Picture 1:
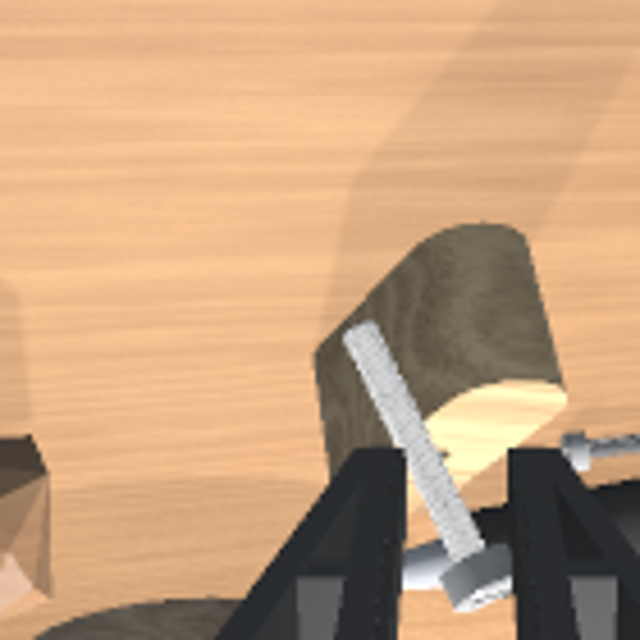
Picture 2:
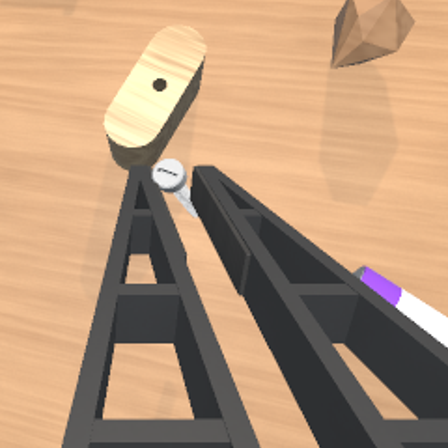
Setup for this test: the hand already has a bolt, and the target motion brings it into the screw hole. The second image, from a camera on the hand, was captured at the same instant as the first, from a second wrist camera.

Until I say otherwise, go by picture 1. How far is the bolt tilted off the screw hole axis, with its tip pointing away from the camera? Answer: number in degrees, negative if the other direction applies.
-4
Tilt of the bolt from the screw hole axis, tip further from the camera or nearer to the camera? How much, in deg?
Nearer, 4°
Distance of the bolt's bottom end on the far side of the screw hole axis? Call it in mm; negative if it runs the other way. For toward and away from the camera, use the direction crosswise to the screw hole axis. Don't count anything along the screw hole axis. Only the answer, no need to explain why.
-42.3
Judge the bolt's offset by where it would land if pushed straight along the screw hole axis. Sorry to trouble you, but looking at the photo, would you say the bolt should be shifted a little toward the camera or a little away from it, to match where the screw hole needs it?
away
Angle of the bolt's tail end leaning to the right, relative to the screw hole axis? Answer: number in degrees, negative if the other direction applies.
16
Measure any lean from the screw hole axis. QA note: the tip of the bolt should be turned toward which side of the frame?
Right
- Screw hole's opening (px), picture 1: [434, 456]
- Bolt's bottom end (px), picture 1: [358, 330]
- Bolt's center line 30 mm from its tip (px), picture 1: [481, 577]
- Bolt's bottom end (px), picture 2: [196, 211]
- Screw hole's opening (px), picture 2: [159, 84]
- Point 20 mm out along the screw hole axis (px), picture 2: [160, 51]
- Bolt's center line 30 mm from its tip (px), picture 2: [169, 175]
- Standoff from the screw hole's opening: 0.6 mm
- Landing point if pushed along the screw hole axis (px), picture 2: [196, 211]
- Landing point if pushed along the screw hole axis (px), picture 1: [358, 325]
